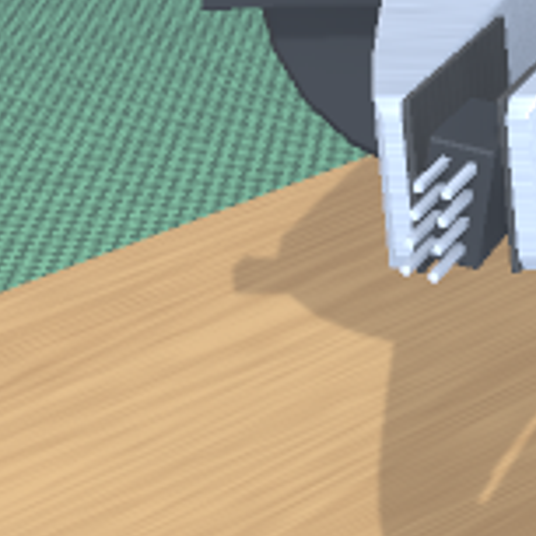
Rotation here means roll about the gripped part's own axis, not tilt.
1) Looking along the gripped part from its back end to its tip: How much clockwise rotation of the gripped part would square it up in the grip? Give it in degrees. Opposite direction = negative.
14

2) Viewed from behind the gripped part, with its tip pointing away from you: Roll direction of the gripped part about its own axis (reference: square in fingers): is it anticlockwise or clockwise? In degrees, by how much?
Anticlockwise, 14 degrees

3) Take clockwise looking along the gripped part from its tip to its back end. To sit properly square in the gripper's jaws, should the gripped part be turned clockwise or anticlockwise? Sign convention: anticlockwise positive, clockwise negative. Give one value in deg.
14

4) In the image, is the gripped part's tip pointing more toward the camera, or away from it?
Toward
